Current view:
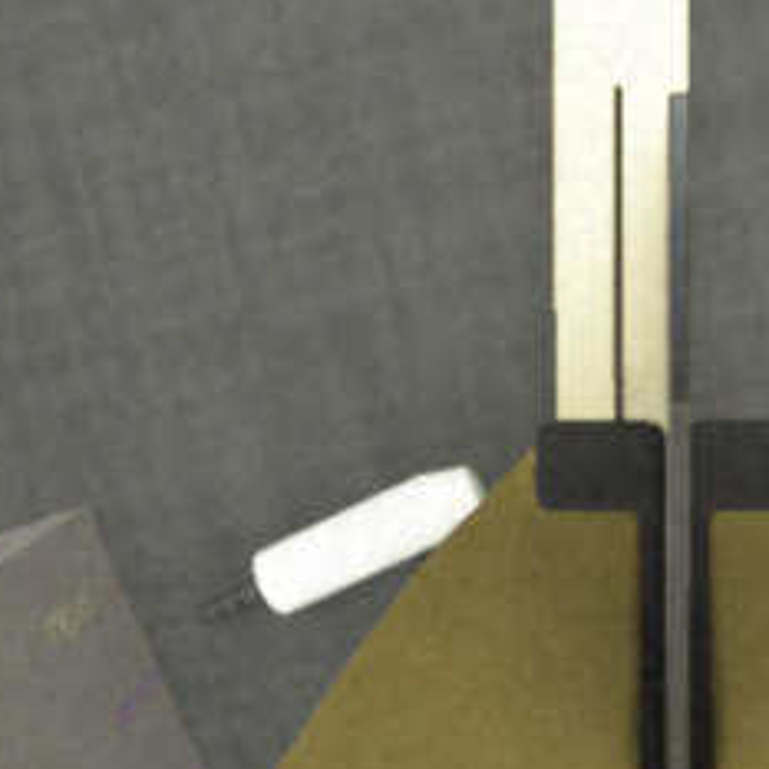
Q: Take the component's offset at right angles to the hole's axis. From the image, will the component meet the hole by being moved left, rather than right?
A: Yes

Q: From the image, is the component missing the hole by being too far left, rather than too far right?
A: No

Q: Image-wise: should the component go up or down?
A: Up
